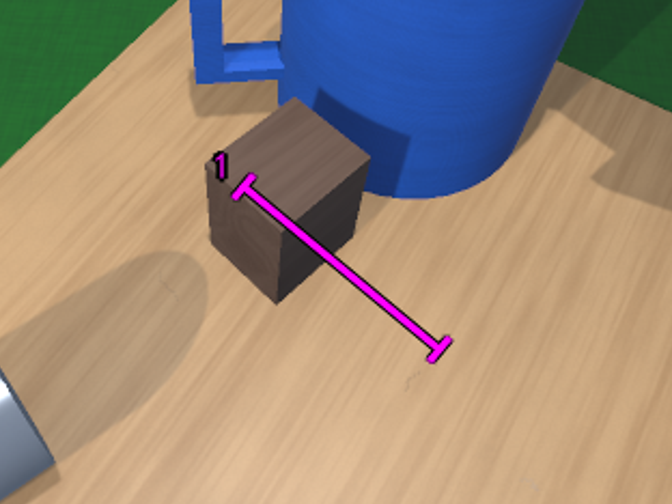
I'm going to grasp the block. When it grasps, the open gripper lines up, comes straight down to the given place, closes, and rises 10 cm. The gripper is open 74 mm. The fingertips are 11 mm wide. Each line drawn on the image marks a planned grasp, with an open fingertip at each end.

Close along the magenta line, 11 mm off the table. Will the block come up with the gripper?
Yes.
